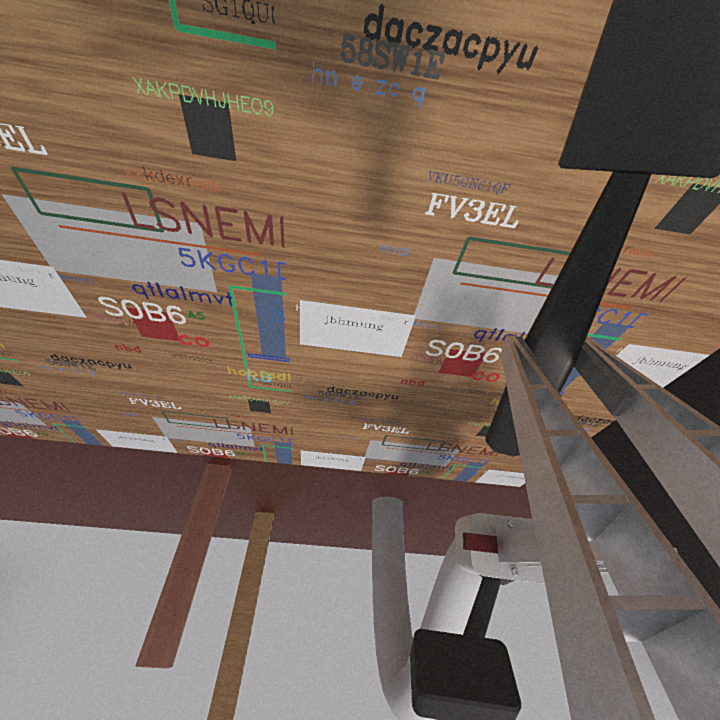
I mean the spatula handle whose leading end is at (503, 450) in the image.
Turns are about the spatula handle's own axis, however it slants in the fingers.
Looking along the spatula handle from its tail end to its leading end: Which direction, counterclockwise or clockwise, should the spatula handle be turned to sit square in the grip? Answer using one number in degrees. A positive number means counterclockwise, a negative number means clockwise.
18
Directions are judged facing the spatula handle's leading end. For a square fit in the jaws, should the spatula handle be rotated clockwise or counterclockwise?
Clockwise
